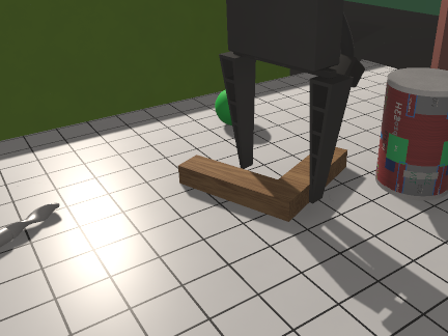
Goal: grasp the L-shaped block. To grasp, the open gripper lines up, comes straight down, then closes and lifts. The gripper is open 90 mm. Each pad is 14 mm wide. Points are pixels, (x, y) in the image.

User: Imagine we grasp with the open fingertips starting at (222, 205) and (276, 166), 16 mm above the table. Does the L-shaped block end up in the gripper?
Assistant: Yes
